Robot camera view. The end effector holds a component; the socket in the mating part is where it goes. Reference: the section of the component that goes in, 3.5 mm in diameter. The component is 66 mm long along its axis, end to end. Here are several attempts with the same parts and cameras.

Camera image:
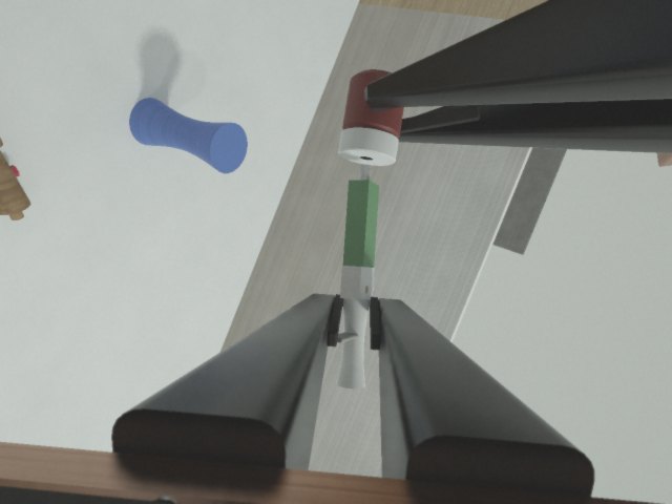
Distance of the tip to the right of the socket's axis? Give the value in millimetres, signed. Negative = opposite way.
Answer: 0.0
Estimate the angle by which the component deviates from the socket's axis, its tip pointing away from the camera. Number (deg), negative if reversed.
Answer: 1
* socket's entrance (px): x=366, y=158

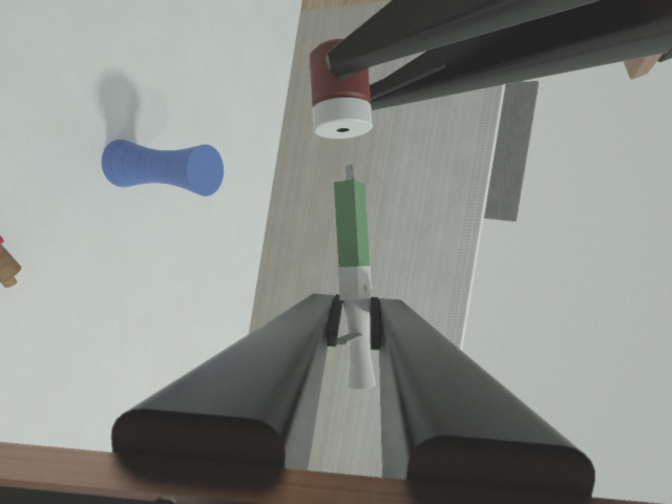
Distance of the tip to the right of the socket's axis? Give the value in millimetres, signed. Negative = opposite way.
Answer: 1.1
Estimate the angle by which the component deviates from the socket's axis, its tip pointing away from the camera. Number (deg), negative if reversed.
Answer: 0
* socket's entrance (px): x=342, y=130

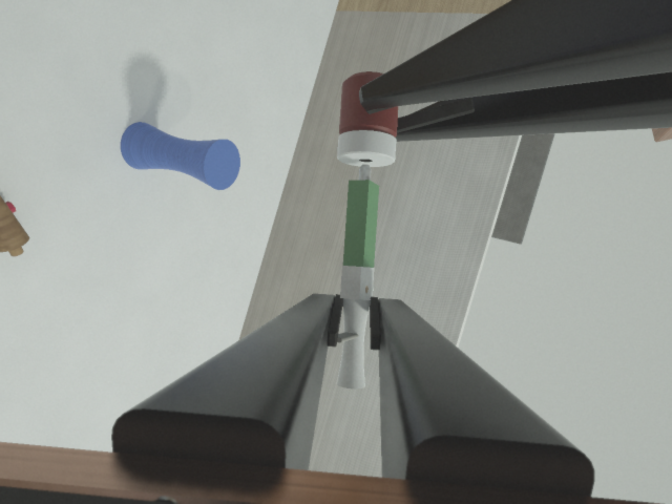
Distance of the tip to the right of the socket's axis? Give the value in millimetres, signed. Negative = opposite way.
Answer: 0.0
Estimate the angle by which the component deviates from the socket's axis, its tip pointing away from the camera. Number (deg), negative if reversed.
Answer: 0
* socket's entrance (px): x=365, y=160

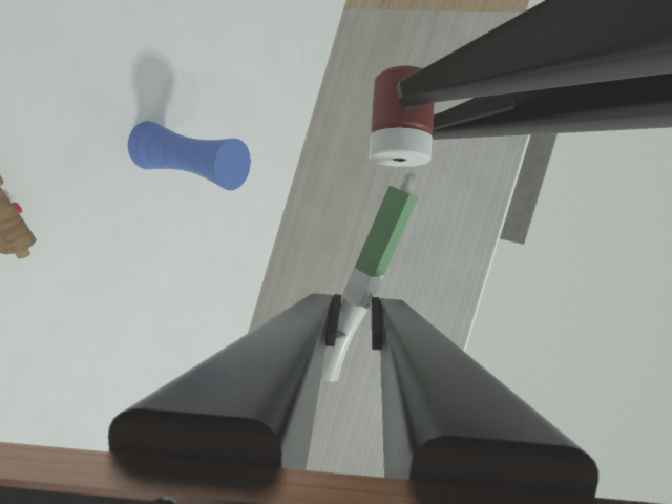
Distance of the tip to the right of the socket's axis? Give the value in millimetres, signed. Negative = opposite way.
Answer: 3.7
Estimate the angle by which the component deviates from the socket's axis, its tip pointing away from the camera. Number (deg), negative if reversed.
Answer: -11
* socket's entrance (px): x=399, y=159

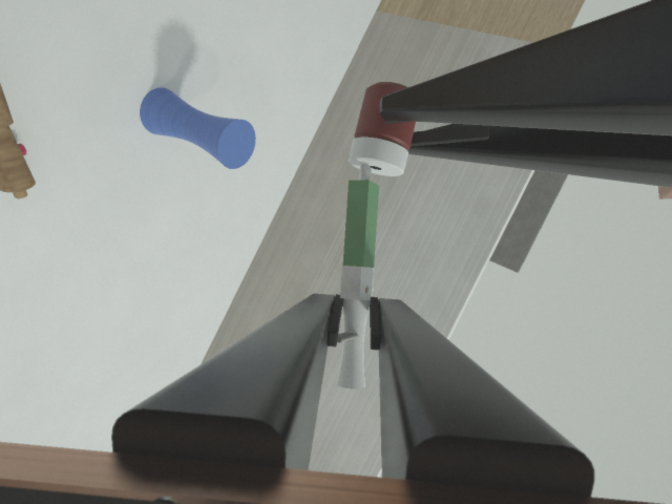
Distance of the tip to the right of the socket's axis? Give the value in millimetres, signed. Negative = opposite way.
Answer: -3.1
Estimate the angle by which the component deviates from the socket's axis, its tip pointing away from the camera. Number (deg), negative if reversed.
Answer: 0
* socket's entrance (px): x=375, y=167

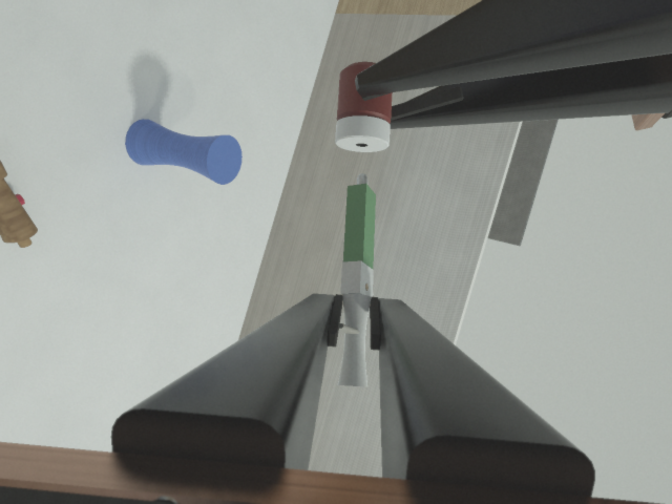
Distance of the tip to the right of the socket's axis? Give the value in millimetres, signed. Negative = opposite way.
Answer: 0.9
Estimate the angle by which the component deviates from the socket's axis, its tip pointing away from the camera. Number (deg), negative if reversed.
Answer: 14
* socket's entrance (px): x=361, y=145

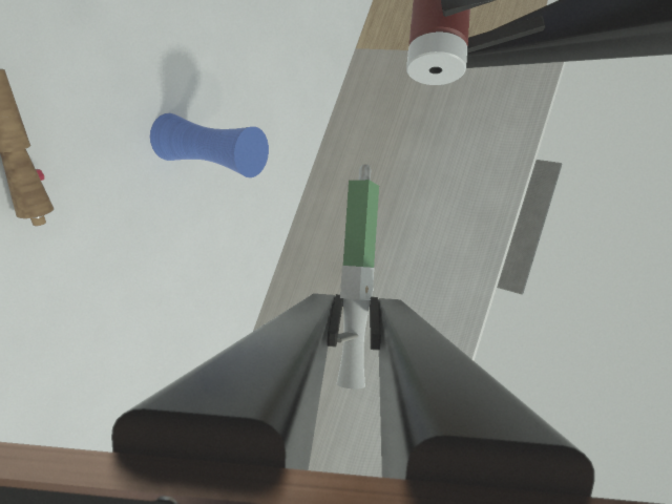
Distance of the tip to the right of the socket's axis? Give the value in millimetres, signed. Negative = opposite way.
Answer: -18.1
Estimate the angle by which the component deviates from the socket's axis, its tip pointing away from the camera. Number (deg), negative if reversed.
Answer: -7
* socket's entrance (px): x=435, y=70

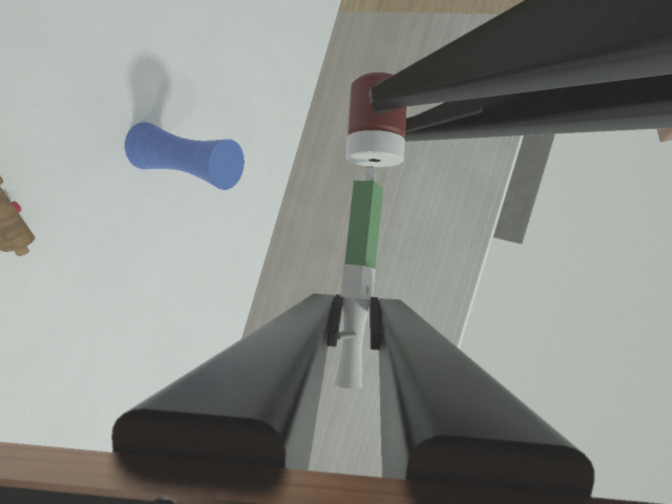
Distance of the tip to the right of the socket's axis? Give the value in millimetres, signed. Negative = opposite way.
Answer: -1.0
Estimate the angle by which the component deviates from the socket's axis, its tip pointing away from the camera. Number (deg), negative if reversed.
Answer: 3
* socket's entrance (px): x=374, y=160
